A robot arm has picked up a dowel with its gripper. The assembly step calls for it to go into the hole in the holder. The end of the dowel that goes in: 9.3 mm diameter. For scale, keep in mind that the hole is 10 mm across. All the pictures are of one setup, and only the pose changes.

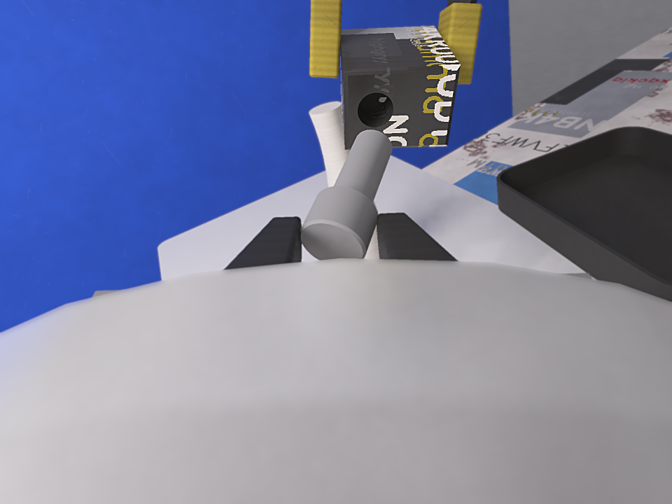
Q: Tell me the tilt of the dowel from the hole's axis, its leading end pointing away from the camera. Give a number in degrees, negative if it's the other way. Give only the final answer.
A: -5
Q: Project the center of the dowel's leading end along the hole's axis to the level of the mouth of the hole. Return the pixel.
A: x=367, y=111

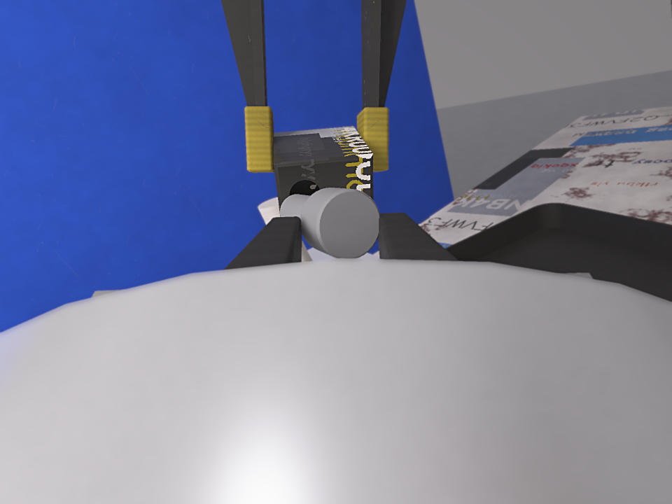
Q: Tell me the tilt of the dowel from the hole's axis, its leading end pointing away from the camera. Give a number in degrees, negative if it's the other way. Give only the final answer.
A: +17
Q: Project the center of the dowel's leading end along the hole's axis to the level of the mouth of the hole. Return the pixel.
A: x=293, y=182

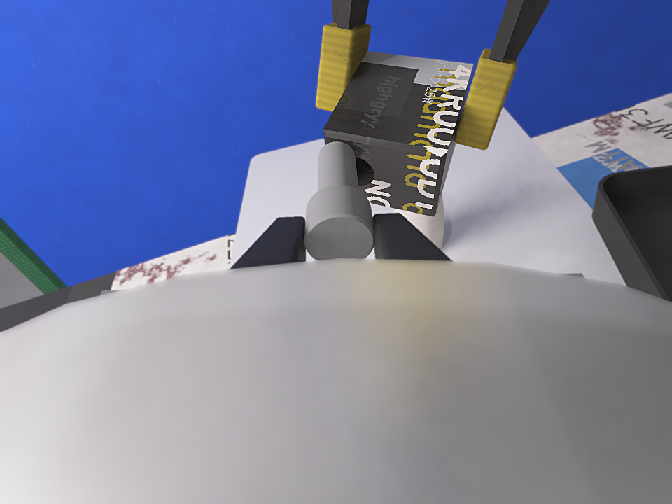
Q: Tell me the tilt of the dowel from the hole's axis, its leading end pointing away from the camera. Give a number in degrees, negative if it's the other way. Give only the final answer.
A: +20
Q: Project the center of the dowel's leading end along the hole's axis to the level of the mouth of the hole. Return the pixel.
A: x=339, y=153

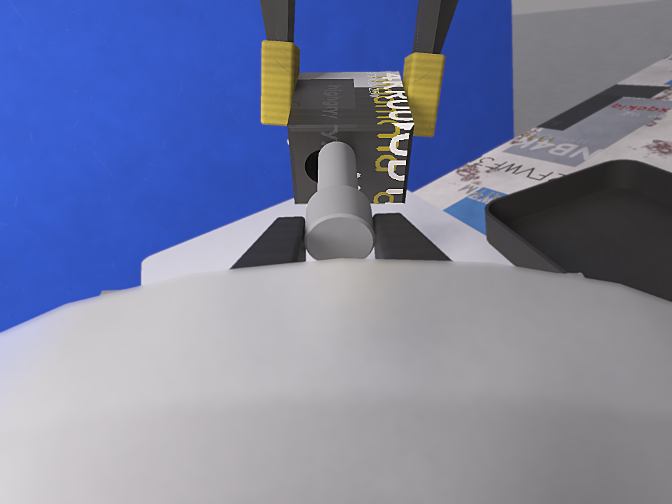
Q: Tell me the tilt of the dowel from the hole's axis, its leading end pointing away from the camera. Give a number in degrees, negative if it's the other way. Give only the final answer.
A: -1
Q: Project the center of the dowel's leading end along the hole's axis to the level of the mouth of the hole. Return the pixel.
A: x=336, y=157
